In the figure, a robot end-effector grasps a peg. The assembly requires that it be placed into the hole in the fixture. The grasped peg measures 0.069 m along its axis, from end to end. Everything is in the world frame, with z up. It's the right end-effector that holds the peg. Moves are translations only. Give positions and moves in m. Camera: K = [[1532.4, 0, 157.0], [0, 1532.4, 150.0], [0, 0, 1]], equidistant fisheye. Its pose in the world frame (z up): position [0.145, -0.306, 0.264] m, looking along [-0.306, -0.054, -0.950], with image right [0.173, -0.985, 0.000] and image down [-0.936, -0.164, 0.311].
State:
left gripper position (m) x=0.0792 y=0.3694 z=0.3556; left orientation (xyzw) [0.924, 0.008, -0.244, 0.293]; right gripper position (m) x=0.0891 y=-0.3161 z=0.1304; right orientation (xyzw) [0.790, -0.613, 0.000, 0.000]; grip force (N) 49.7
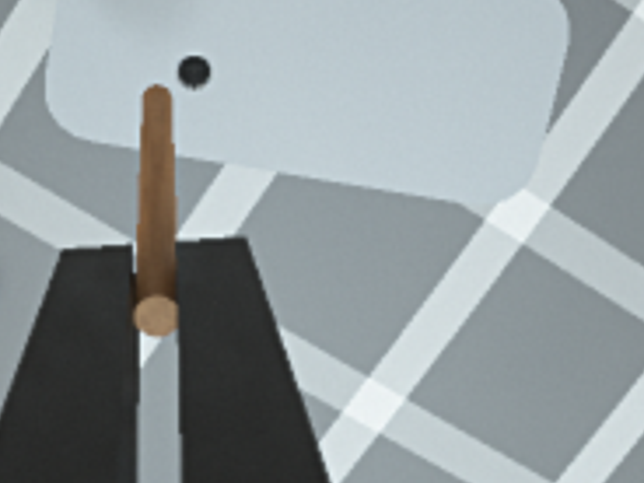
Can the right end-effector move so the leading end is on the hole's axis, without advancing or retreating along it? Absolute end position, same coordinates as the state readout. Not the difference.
x=0.0895 y=-0.3213 z=0.1304
